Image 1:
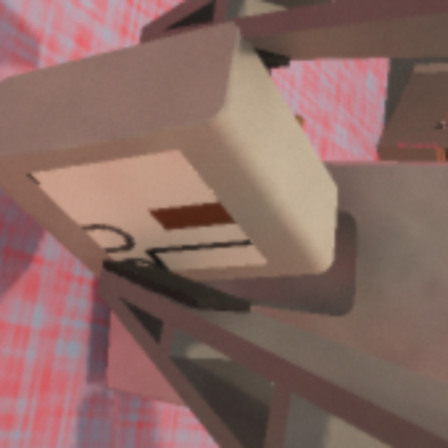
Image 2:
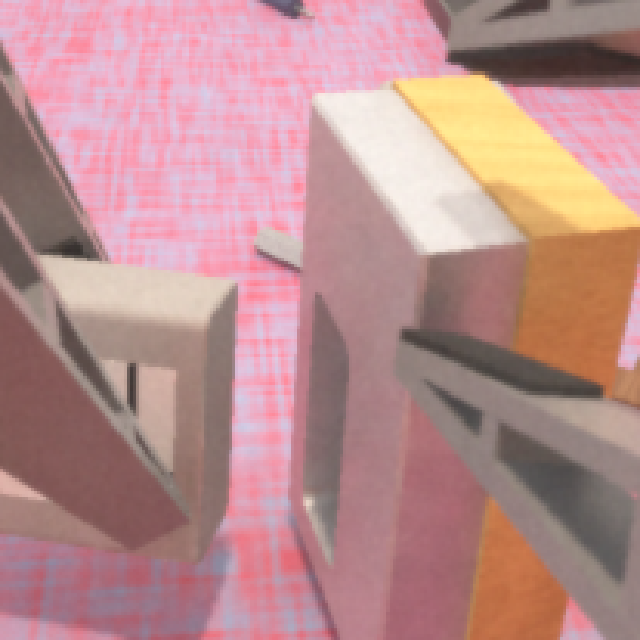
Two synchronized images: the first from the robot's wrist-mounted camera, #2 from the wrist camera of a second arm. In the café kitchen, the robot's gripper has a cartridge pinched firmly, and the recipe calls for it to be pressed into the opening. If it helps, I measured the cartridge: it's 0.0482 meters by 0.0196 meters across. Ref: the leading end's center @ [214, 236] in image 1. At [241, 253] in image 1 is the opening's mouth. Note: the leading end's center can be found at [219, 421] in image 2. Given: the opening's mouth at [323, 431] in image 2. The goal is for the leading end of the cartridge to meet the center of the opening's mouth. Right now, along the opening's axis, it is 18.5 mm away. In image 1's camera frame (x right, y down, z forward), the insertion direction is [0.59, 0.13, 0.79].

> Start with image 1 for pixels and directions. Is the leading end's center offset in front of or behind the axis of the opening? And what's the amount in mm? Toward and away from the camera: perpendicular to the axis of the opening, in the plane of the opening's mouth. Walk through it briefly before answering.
Image 1: leading end at [214, 236], opening at [241, 253]
Image 2: leading end at [219, 421], opening at [323, 431]
Let g be the gap along the axis, d the offset away from image 1's camera, and s the offset downward in image 1
s ≈ -3.3 mm
In image 1 it looks 5.3 mm out along the axis: 0.45 g + 0.89 d + 0.02 s = 5.3
In image 2 it looks 18.1 mm out along the axis: 0.97 g + 0.16 d - 0.2 s = 18.1
Solving: g = 18.5 mm, d = -3.3 mm
Answer: in front, 3.3 mm
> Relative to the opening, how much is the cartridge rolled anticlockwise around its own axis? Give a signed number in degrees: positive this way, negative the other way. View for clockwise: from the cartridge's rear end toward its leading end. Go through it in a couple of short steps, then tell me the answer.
Across its leading end, its midline runs from [112, 245] to [333, 225]
Matched to the opening, that would run from [117, 229] to [330, 244]
So it's rolled about 9° anticlockwise
Answer: 9
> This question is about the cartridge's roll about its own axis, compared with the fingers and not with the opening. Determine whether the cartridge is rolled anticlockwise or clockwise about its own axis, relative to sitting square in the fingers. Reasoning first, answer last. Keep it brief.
Across its leading end, its midline runs from [112, 245] to [333, 225]
Square in the fingers, that would run from [124, 215] to [324, 261]
So it's rolled about 18° anticlockwise
Answer: anticlockwise
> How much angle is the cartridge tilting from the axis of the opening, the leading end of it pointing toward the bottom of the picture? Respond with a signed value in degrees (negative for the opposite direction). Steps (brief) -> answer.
Leading end at [214, 236]
30 mm back along its center line: [139, 147]
If it were straight, that would be at [125, 230]
The difference has a component of 85.4 px toward the top of the picture
At about 5.97 px/mm, that's 85.4 / 5.97 = 14.3 mm
Its rear end leans asin(14.3 / 30) = 28° that way, so its leading end points toward the bottom of the picture
Answer: 28
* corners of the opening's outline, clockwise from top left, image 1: [148, 200], [358, 210], [354, 318], [142, 290]
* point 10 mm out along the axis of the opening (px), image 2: [270, 440]
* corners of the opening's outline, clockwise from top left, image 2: [315, 284], [351, 352], [332, 575], [301, 496]
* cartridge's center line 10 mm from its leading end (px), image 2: [164, 413]
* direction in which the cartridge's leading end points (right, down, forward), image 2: [0.99, 0.11, -0.10]
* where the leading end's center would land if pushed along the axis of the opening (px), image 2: [319, 405]
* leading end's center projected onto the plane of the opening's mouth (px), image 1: [256, 238]
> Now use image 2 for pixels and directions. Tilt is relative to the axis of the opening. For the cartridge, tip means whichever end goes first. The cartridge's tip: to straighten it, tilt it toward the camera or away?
Away, by 23°.
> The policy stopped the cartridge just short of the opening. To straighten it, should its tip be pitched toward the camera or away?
Its tip should be pitched away from the camera.
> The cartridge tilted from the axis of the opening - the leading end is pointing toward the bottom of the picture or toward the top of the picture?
down
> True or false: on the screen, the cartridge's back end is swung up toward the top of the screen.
True
